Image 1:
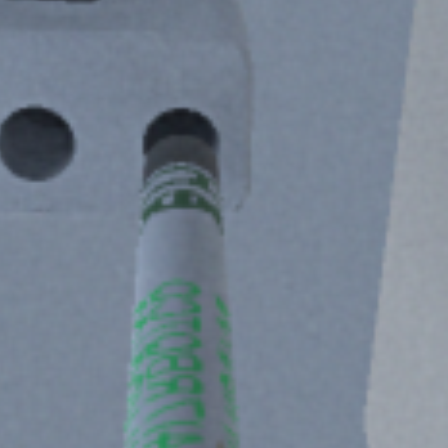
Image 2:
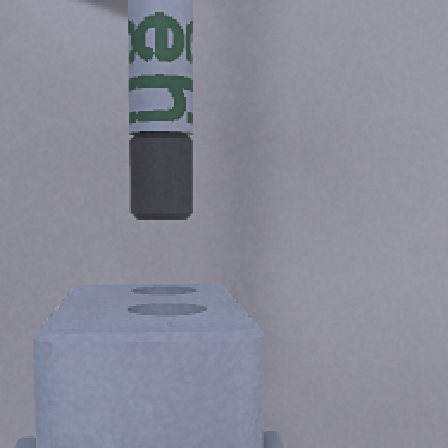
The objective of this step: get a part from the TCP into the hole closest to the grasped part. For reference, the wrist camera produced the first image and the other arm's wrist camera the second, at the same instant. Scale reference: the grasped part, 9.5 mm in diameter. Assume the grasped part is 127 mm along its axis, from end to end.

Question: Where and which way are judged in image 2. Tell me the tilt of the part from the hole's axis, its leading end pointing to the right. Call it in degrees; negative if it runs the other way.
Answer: 0
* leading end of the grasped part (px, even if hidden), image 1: (181, 168)
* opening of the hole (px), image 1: (181, 145)
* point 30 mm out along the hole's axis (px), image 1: (181, 221)
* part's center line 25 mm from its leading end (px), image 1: (181, 236)
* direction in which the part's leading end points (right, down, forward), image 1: [-0.09, -0.38, 0.92]
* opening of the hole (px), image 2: (164, 290)
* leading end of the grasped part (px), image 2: (161, 219)
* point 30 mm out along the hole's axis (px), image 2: (162, 89)
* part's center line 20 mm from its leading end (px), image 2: (160, 83)
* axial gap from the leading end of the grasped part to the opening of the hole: 10.8 mm
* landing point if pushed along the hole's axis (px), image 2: (162, 290)
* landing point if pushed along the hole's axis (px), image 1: (181, 143)
